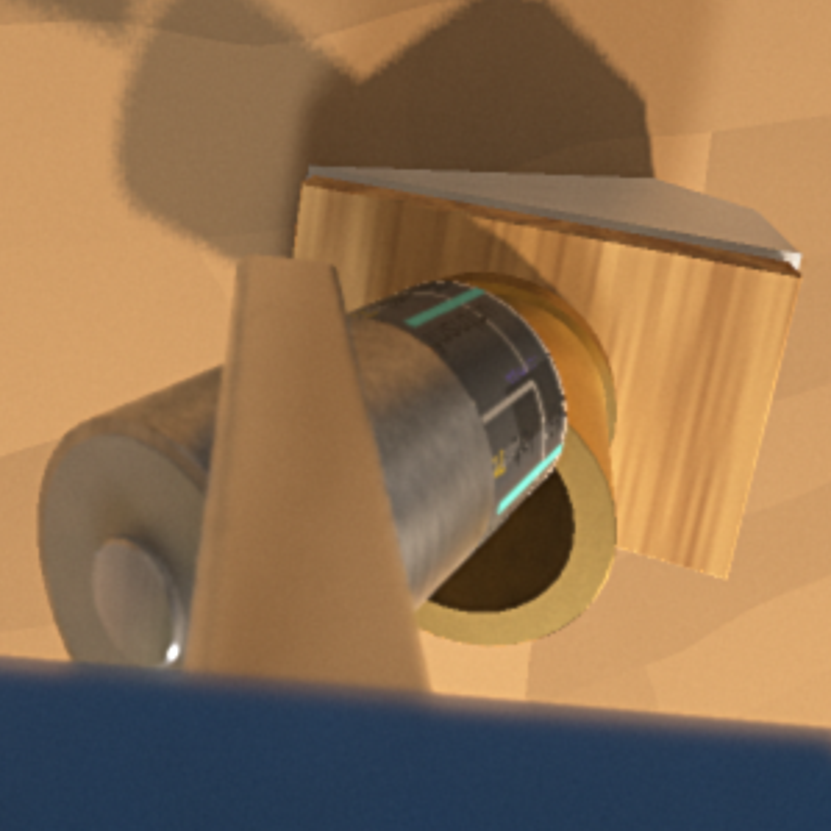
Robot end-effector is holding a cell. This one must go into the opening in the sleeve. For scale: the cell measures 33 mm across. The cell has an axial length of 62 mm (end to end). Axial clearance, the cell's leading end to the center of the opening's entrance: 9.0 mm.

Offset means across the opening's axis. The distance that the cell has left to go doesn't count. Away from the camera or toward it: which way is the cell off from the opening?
toward
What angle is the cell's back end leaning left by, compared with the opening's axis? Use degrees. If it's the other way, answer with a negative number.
19.7
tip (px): (456, 390)
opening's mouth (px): (459, 511)
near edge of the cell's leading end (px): (481, 288)
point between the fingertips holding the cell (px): (258, 502)
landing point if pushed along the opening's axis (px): (463, 367)
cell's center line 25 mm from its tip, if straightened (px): (429, 476)
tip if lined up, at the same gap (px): (451, 544)
